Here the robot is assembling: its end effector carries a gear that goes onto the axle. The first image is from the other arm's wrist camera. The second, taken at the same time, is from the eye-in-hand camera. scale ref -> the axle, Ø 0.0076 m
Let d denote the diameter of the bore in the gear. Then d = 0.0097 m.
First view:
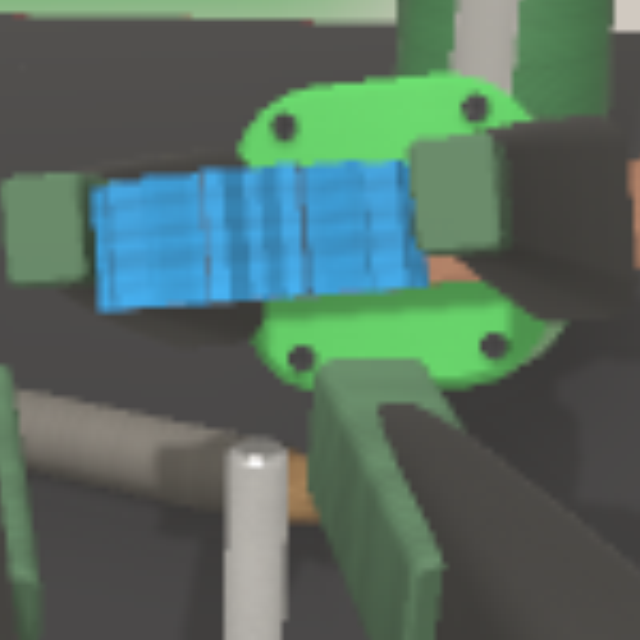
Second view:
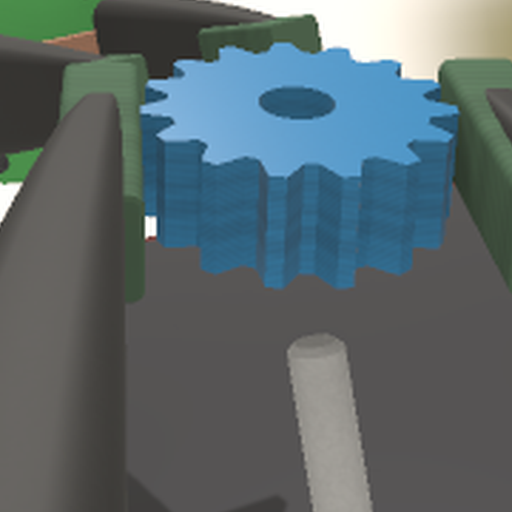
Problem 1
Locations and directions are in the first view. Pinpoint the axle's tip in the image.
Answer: [258, 447]
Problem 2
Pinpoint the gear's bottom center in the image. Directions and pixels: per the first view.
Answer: [264, 299]
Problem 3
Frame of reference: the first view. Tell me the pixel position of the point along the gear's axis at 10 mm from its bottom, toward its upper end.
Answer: [258, 215]
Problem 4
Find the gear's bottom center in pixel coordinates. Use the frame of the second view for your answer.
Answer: [292, 204]
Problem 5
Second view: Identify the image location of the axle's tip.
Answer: [314, 341]
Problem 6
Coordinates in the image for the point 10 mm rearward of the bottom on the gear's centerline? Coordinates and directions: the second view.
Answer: [295, 135]
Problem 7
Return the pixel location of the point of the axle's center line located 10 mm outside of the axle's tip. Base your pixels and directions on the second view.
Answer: [302, 267]
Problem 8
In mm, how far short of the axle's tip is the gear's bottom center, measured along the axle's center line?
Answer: 19 mm
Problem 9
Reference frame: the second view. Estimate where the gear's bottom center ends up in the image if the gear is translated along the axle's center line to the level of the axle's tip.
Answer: [315, 345]
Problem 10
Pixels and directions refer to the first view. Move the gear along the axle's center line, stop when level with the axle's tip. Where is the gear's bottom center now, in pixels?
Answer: [261, 442]
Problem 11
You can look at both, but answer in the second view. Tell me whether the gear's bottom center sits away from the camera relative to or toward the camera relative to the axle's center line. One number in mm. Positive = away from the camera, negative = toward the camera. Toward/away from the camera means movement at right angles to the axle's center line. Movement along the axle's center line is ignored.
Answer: -2
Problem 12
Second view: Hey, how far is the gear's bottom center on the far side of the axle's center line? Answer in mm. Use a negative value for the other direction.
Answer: -2
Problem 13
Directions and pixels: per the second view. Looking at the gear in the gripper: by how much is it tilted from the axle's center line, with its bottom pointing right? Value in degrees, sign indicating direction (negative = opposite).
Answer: -10
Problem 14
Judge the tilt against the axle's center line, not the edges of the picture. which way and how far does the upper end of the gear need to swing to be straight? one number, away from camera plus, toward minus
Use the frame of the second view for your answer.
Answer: +19°
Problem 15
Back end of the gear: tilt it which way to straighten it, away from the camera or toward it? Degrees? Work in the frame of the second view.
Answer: Away from the camera, 19°
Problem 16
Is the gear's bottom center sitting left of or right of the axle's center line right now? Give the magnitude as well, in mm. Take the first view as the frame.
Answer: 0 mm
